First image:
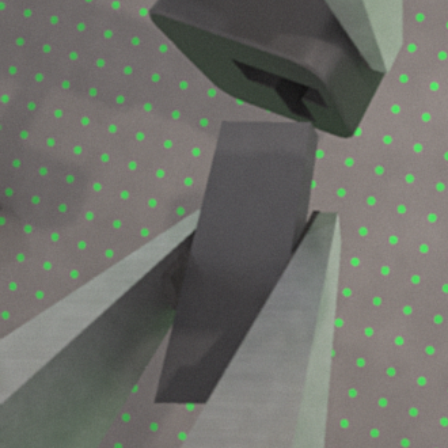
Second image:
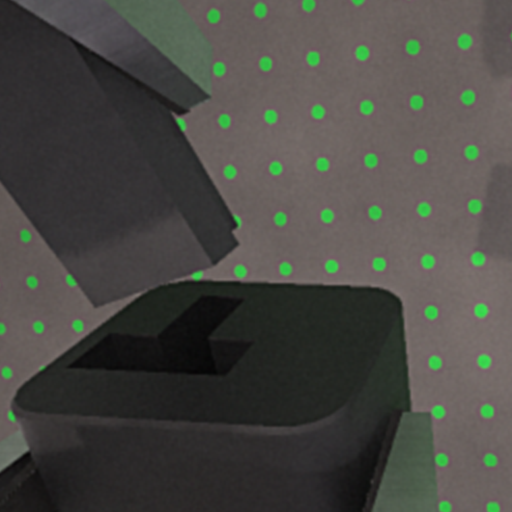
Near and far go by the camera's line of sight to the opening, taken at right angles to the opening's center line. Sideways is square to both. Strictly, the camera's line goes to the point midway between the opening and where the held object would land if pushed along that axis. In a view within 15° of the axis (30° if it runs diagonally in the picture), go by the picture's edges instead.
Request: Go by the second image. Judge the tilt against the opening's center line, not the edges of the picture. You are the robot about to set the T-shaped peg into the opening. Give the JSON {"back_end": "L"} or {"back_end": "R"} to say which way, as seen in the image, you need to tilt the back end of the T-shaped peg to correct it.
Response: {"back_end": "R"}
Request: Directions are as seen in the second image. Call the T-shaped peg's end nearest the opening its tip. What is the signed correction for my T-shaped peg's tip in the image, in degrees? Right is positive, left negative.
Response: -17°
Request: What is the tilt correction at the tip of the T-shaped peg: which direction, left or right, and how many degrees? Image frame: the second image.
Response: Left, 17°
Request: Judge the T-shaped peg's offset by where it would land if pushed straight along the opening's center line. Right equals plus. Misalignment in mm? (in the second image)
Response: 3 mm
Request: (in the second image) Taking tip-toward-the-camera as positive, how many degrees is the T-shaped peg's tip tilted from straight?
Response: 11 degrees
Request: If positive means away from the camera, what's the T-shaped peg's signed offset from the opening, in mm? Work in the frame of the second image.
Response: +5 mm
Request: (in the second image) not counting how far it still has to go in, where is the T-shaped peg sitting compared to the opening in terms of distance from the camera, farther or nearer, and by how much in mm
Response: farther, 5 mm
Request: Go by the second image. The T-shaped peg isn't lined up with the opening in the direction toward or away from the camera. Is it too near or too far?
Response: Too far
